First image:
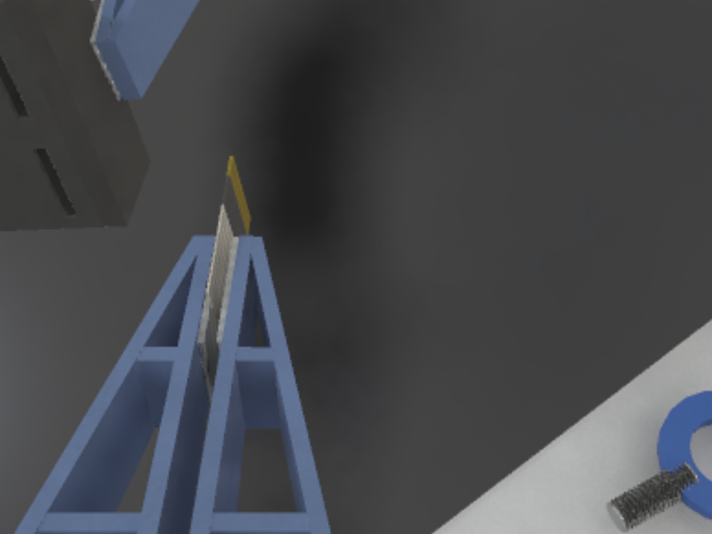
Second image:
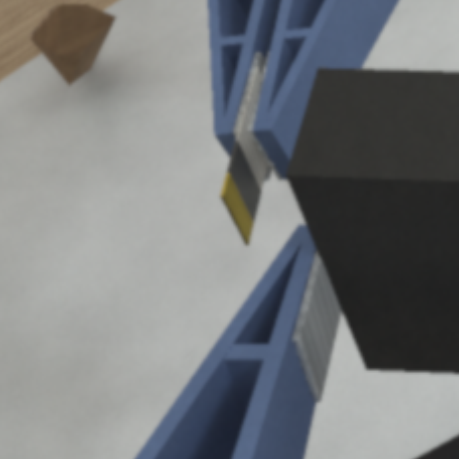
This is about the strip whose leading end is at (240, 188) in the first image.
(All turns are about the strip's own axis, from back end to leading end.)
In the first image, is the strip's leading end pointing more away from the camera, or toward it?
Away
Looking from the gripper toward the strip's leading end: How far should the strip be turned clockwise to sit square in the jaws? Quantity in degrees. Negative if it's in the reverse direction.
+7
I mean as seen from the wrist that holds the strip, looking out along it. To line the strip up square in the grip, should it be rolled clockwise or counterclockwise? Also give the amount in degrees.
7° clockwise
